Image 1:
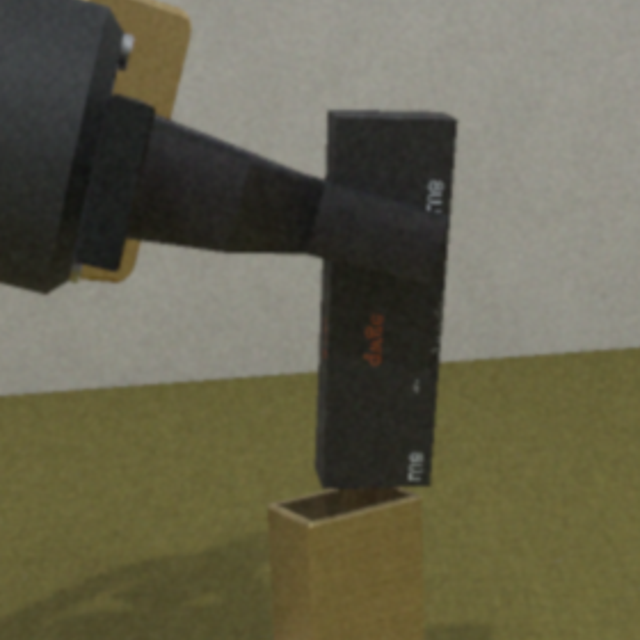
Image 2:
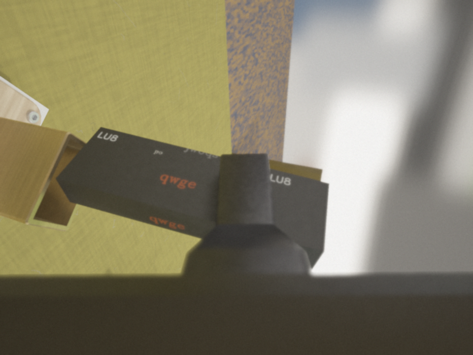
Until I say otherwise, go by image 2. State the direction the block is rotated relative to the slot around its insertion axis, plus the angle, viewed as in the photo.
clockwise, 25°
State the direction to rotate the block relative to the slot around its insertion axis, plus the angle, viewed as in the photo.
counterclockwise, 25°
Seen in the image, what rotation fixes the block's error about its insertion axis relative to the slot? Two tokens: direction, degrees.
anticlockwise 25
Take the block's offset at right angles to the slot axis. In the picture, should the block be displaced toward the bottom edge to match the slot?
Yes
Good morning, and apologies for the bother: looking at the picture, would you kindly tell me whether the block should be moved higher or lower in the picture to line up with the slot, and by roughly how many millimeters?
Lower, by 6.9 mm
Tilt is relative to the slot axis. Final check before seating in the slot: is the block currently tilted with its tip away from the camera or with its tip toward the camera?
It is tilted with its tip 7° toward the camera.
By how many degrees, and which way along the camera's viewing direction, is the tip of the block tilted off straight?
7° toward the camera
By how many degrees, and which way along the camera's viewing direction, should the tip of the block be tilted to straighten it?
7° away from the camera
